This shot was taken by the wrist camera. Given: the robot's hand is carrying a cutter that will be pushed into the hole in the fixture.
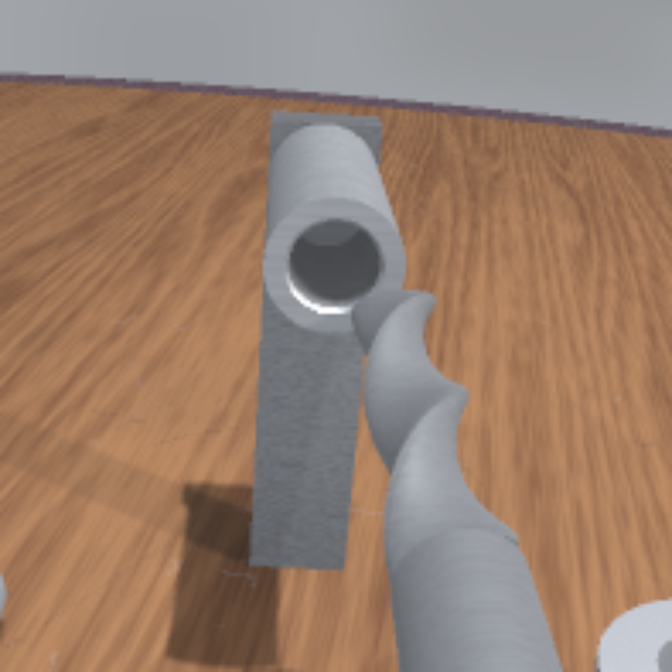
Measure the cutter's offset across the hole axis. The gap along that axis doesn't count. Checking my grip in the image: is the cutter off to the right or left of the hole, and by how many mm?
Right, 7 mm

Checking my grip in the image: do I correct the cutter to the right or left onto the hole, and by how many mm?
Left, 7 mm

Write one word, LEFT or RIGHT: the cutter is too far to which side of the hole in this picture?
RIGHT

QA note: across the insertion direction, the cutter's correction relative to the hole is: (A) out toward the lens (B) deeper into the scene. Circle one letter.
A

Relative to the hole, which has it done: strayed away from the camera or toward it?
away

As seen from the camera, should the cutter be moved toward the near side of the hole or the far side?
near
